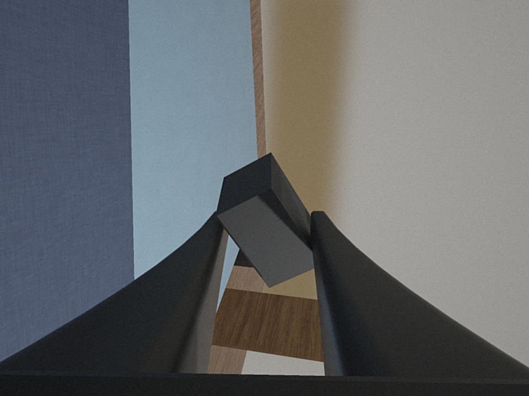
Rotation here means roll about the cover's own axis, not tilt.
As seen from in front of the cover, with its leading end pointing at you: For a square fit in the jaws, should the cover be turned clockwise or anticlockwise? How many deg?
Anticlockwise, 29°
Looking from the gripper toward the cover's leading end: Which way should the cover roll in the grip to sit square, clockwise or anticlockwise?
Clockwise
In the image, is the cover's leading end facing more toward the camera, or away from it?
Away
